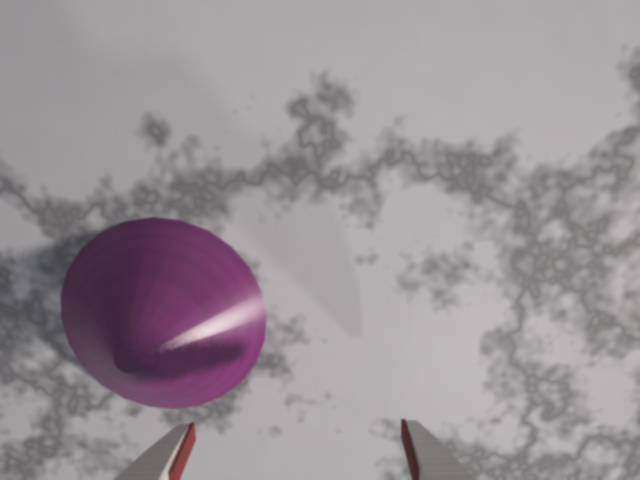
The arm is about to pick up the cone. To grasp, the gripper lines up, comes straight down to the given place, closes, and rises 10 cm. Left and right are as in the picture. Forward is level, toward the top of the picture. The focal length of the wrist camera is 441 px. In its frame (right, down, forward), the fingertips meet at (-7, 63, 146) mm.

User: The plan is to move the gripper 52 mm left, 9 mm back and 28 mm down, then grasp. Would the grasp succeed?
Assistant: No
